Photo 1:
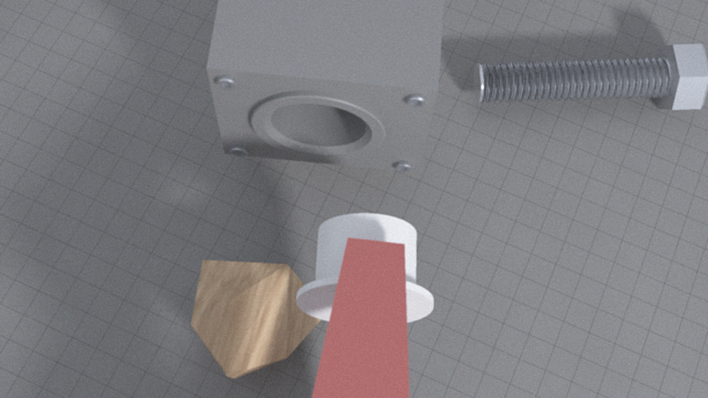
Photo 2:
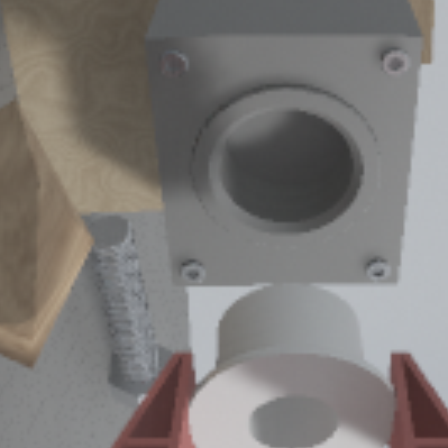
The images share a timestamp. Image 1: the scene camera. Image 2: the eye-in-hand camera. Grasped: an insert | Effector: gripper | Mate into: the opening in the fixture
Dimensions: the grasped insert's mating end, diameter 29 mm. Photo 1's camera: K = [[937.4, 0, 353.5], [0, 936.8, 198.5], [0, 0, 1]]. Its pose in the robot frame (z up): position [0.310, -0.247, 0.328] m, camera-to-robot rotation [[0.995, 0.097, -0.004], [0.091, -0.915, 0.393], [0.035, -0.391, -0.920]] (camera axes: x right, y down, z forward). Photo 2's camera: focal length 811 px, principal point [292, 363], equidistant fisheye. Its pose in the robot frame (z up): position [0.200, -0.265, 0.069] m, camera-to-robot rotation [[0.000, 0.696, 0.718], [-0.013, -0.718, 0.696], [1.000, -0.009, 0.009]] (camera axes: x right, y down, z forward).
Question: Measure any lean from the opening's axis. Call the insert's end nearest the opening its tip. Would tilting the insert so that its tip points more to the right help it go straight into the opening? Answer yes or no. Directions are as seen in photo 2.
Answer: yes
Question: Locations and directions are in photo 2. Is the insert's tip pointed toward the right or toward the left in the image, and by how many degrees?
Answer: Toward the left, 2°
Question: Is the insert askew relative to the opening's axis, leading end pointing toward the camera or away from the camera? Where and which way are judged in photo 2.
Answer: toward
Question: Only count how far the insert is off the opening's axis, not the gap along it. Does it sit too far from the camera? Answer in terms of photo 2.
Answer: Yes.
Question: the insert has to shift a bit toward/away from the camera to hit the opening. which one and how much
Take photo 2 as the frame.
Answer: toward, 18.1 mm
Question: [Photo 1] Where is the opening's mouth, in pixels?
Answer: [317, 130]
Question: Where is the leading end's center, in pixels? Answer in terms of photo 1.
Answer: [367, 233]
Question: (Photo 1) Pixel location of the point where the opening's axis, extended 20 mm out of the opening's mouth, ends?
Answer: [310, 189]
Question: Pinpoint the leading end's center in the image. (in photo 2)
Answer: [288, 335]
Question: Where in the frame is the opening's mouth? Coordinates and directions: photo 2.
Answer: [286, 173]
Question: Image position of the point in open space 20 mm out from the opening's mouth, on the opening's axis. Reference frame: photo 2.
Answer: [286, 227]
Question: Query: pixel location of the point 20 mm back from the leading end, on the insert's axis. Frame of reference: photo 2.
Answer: [292, 414]
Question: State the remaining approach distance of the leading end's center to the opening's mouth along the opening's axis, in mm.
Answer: 32.3 mm
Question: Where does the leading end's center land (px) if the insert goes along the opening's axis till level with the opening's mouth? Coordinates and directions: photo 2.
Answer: [287, 239]
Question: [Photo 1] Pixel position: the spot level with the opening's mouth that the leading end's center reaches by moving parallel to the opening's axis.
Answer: [376, 135]
